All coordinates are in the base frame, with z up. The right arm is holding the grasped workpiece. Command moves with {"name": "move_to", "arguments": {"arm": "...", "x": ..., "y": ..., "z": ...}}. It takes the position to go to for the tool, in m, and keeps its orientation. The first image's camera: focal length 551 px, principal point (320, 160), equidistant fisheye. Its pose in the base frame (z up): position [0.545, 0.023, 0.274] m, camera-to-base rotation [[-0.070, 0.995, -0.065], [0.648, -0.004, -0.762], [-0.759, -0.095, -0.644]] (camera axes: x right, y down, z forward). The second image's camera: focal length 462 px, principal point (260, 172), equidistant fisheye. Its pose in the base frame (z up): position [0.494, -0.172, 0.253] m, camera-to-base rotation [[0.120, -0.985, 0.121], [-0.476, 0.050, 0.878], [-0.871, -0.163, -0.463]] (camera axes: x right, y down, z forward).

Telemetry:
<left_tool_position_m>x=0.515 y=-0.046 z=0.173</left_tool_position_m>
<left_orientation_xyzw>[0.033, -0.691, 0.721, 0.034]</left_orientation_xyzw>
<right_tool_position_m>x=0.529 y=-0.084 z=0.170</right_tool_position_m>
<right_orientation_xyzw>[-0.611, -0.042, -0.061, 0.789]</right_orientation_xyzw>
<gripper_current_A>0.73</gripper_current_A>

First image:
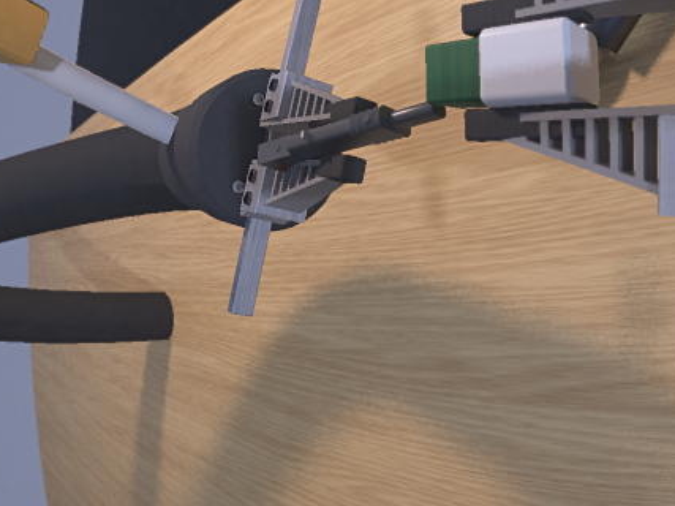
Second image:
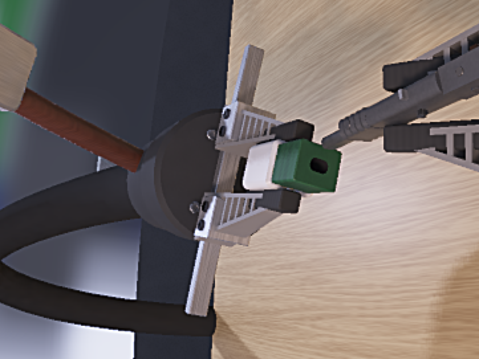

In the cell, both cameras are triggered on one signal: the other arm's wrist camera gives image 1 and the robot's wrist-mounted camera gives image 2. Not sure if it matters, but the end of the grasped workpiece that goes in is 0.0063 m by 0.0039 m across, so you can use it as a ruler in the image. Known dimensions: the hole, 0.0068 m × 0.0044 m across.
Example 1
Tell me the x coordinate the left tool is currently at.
0.515 m
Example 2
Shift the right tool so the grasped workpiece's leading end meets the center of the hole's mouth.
{"name": "move_to", "arguments": {"arm": "right", "x": 0.522, "y": -0.082, "z": 0.171}}
